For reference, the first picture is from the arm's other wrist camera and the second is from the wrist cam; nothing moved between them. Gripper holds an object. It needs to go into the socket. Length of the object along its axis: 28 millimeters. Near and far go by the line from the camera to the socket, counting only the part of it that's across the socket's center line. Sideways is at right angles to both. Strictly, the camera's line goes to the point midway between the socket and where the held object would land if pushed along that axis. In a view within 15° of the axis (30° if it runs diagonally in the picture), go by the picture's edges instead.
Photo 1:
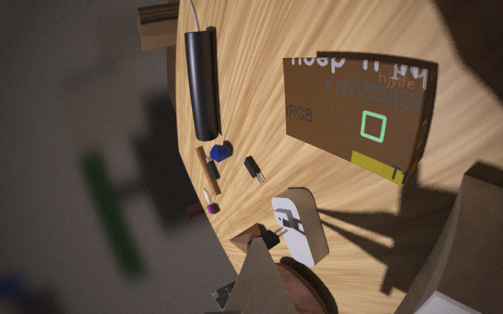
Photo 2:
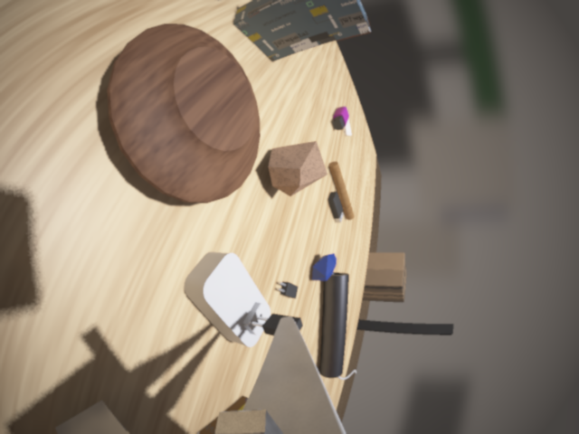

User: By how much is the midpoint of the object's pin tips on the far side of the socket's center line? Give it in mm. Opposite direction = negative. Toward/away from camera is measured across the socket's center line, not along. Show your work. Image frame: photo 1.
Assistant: Photo 1: tip at (284, 228), socket at (281, 219)
Photo 2: tip at (255, 320), socket at (259, 319)
Let g be the gap along the axis, d the offset away from photo 1's camera, and s the offset downward in photo 1
s ≈ 7.0 mm
In photo 1 it looks 1.6 mm out along the axis: 0.9 g + 0.44 d - 0.01 s = 1.6
In photo 2 it looks 1.2 mm across the axis (down is positive): -1.0 d - 0.01 s = 1.2
Solving: g = 2.5 mm, d = -1.3 mm
So: -1.3
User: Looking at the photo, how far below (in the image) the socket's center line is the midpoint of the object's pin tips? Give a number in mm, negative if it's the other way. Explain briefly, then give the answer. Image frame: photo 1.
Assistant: Tip at (284, 228), socket at (281, 219)
Gap along the axis ≈ 2.5 mm
Pushed straight in, it lands at (287, 227)
Its miss has a component of 9.6 px down in the image
Scale that way ≈ 1.37 px/mm
Offset = 9.6 / 1.37 = 7.0 mm
So: 7.0
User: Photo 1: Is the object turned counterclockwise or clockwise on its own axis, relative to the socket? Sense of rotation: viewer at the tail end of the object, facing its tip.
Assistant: Clockwise
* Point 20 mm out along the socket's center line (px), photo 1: (258, 232)
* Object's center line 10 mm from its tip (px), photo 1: (273, 236)
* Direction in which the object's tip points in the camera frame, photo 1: [0.82, -0.36, 0.44]
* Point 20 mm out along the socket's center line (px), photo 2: (288, 325)
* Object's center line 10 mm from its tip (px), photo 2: (269, 323)
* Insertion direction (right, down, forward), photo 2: [-0.84, 0.05, 0.53]
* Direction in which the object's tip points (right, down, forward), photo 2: [-0.83, 0.08, 0.56]
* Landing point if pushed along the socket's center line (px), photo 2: (252, 319)
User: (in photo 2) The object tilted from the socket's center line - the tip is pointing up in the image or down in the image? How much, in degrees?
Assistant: 1° down
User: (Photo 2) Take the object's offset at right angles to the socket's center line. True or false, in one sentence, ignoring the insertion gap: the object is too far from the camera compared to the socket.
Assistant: False, it is not too far from the camera.
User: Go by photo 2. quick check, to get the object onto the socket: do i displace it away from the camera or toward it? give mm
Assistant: away from the camera, 7.0 mm
